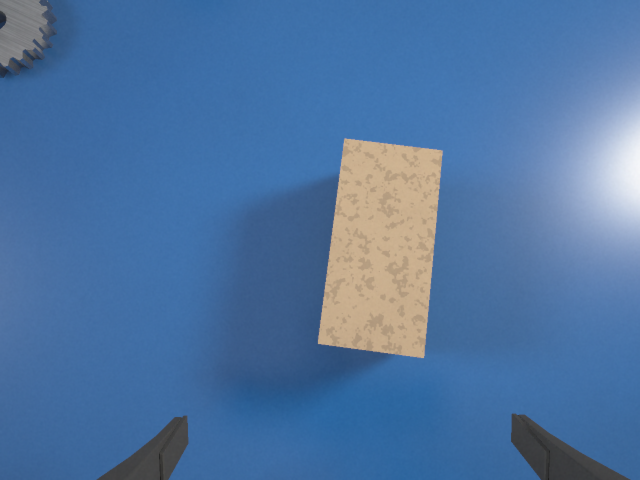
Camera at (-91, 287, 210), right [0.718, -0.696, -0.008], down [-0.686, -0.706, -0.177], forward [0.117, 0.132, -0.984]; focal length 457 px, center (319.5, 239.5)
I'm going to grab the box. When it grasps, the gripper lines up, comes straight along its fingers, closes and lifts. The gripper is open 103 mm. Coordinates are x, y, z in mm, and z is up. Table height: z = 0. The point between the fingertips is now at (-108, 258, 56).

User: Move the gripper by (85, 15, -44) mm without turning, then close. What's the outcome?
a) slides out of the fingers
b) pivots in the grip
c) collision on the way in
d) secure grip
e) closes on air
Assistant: c
